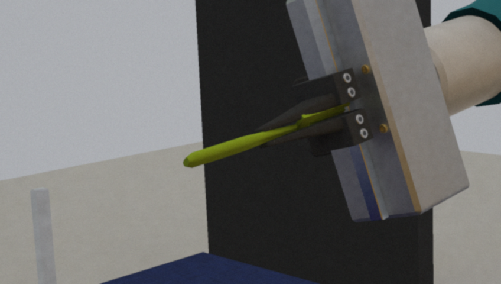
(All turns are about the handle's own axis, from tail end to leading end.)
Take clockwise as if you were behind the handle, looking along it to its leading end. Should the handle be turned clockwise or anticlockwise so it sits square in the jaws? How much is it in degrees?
anticlockwise, 30.0°
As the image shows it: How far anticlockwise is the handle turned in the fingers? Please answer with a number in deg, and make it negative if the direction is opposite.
30.0
